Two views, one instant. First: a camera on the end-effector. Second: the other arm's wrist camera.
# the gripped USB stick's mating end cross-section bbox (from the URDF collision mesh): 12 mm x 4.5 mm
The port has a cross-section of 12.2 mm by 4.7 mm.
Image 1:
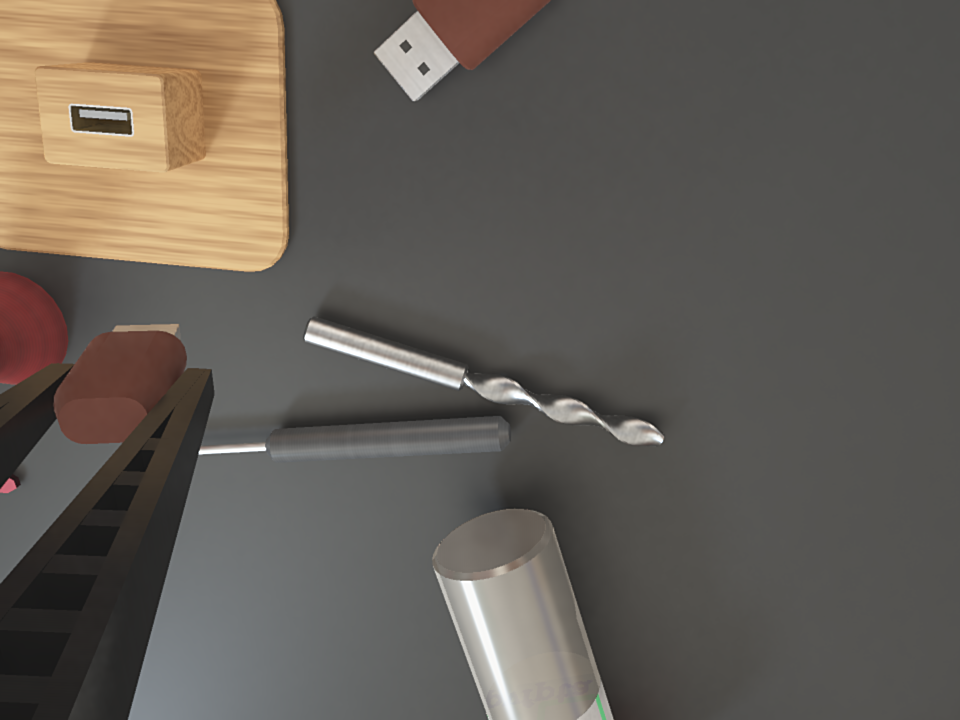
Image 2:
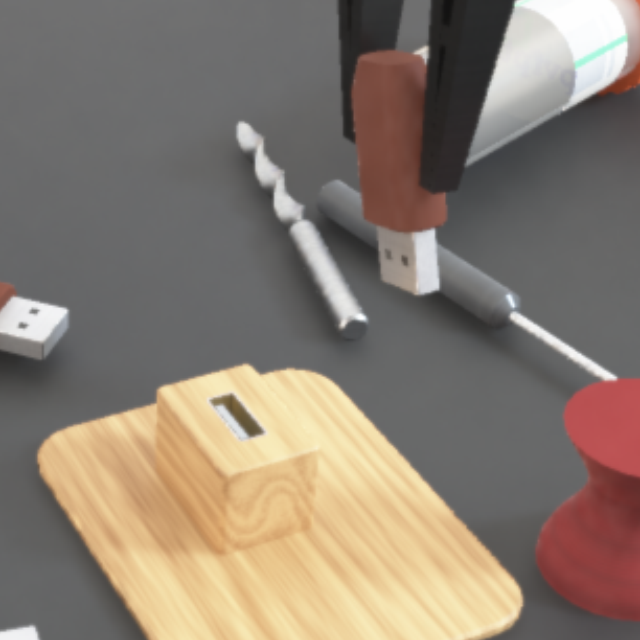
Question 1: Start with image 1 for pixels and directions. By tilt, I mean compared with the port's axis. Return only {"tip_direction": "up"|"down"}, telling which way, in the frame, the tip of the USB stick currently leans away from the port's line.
{"tip_direction": "up"}

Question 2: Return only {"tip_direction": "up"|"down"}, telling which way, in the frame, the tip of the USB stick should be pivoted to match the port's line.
{"tip_direction": "down"}

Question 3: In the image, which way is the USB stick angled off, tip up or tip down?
Tip up

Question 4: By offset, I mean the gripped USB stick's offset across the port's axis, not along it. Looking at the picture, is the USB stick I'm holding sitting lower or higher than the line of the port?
lower

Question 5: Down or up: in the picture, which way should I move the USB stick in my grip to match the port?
up

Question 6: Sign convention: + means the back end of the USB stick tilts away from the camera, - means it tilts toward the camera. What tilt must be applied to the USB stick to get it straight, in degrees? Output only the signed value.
+16

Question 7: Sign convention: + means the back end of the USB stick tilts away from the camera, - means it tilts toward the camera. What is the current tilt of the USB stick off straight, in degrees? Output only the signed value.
-16
